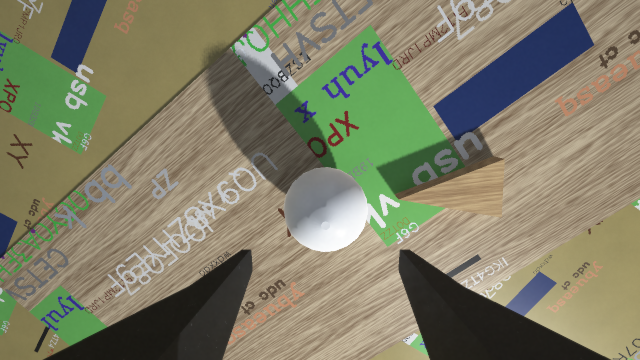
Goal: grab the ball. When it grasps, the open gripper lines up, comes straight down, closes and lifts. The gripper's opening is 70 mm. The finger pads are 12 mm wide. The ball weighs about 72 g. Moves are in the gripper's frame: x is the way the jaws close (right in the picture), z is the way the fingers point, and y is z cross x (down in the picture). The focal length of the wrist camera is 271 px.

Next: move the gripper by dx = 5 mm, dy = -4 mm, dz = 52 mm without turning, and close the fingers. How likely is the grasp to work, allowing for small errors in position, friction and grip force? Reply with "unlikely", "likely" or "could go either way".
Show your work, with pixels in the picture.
Open fingertips: (279, 212) and (385, 212)
Their height above the table: 52 mm
Way in: clear.
The fingers overlap it by 9 mm from their tips.
They meet a corner or a slope.
That's too steep for friction to hold.
Answer: unlikely

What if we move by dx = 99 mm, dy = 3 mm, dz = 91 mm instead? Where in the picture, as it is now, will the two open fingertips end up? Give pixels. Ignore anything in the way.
(404, 203) and (493, 203)

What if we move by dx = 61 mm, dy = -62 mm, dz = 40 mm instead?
(371, 122) and (496, 121)
